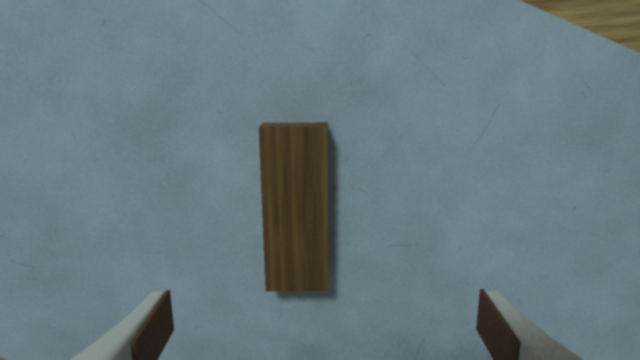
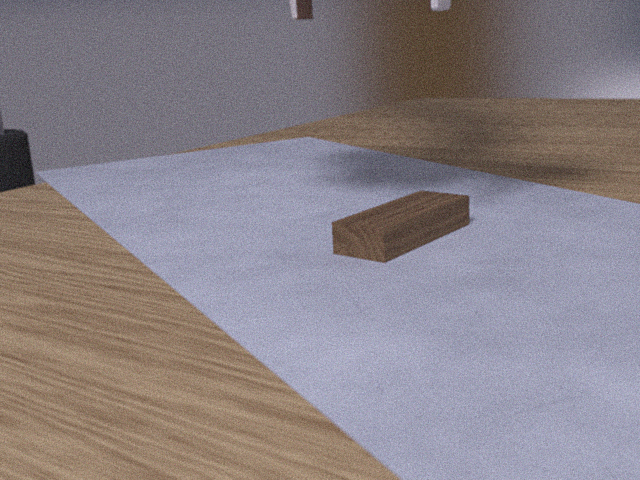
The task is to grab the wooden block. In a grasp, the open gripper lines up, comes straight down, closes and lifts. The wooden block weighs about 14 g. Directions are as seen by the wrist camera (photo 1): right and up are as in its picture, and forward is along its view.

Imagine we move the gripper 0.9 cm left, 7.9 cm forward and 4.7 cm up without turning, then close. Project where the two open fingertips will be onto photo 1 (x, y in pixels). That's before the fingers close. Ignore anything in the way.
(216, 129) and (381, 128)

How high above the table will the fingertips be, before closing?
0.5 cm

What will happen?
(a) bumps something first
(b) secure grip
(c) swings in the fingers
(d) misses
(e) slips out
b
